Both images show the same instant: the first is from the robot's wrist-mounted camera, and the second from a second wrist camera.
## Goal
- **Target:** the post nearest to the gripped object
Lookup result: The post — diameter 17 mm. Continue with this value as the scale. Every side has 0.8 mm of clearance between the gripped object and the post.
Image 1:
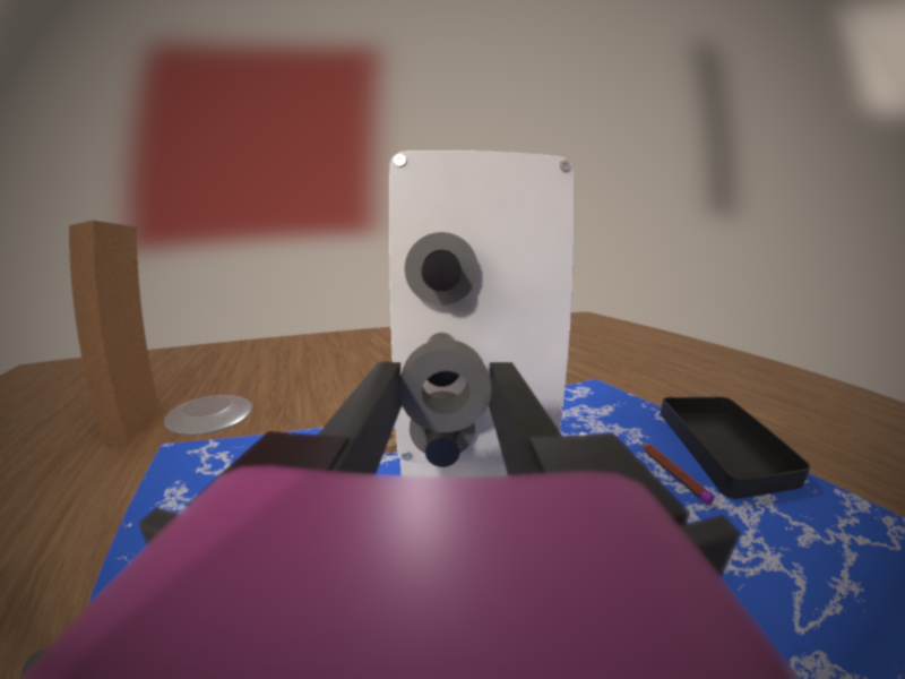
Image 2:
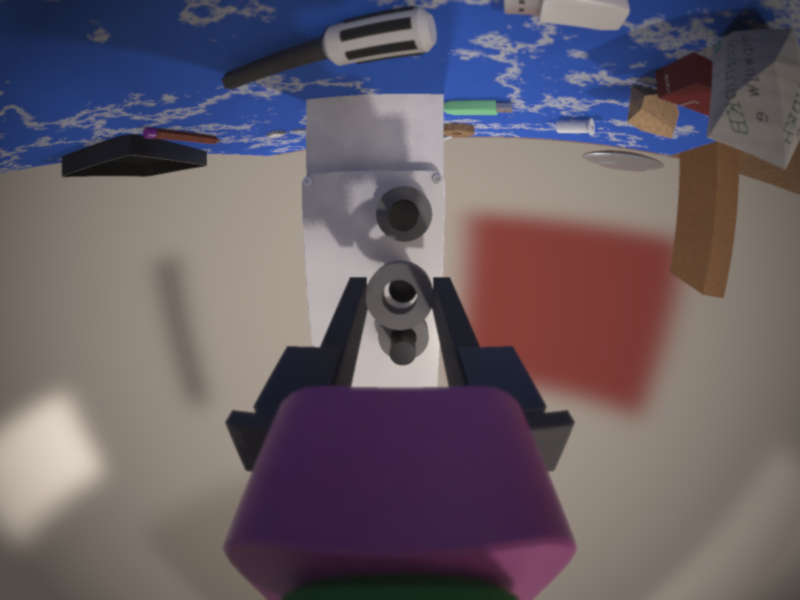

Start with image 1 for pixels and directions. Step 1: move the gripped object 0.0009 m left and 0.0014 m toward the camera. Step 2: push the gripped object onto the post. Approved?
No. Tilt the gripped object's back end 4° toward the camera, pivoting on its leading end. Then make that move, and push it straight on.
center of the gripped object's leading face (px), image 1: (444, 379)
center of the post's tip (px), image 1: (441, 369)
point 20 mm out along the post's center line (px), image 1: (442, 384)
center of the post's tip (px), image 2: (402, 289)
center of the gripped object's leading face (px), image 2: (400, 292)
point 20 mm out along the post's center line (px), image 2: (402, 300)
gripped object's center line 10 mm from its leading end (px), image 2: (399, 296)
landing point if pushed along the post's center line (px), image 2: (401, 287)
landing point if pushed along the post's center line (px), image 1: (444, 372)

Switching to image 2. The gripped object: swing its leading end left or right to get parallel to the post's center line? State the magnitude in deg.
left, 2°
